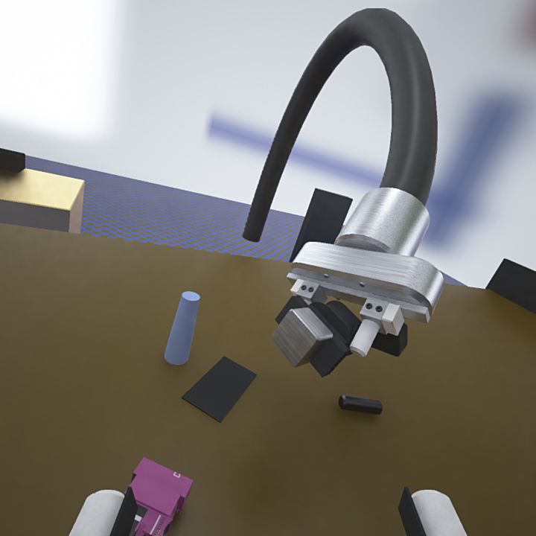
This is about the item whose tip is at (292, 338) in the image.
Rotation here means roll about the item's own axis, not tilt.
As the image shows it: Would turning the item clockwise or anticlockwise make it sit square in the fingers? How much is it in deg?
29° anticlockwise
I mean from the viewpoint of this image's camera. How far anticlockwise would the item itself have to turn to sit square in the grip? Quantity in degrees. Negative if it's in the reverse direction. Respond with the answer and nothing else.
29
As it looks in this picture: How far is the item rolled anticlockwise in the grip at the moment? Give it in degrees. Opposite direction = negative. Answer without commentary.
-29
